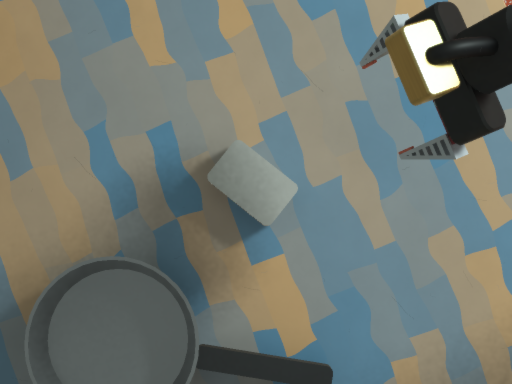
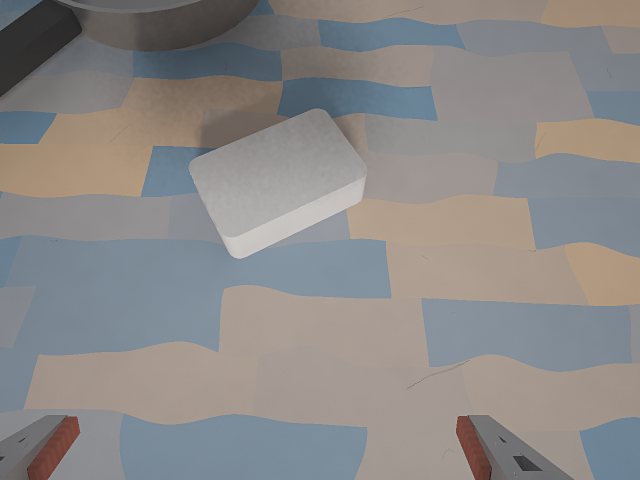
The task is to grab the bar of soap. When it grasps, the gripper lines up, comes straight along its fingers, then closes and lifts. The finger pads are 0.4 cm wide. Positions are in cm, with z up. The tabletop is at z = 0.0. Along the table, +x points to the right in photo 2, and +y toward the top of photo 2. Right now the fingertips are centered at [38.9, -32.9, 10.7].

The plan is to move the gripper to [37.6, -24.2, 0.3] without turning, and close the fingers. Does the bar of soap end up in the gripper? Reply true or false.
false

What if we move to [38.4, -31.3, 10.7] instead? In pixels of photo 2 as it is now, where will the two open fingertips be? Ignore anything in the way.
[73, 345] and [422, 345]
